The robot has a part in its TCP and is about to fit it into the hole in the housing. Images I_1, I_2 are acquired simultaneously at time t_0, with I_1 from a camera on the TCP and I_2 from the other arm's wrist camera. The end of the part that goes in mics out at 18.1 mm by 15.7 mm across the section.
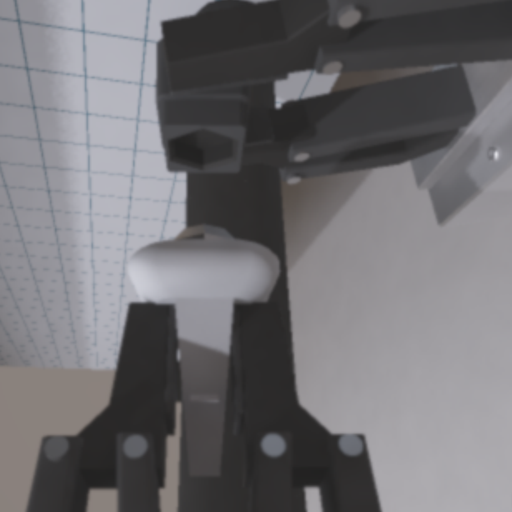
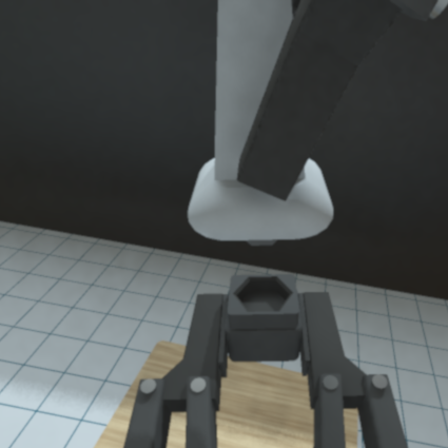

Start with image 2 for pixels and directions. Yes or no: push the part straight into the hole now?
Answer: Yes. It's lined up and straight, so slide it straight in.
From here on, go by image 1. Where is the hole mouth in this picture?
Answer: [203, 151]
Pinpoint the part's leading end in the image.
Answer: [204, 233]
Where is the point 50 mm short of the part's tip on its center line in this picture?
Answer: [204, 431]
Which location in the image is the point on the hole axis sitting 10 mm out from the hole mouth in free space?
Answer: [203, 185]
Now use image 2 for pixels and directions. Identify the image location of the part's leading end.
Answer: [261, 235]
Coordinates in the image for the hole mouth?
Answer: [263, 293]
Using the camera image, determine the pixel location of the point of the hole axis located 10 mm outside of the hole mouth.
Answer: [262, 270]
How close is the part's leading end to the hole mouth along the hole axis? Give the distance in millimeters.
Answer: 23.0 mm
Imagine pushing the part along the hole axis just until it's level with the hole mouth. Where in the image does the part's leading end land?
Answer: [262, 293]
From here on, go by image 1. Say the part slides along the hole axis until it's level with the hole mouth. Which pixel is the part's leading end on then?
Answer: [203, 151]
